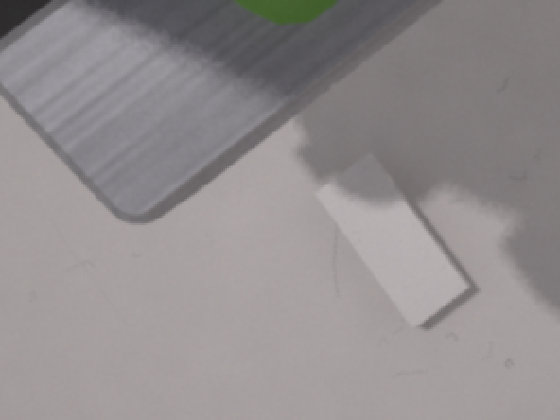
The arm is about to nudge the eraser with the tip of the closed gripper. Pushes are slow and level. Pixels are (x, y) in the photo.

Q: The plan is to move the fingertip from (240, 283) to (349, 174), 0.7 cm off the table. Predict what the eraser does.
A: It slides, and turns clockwise by about 25° (seen from above).
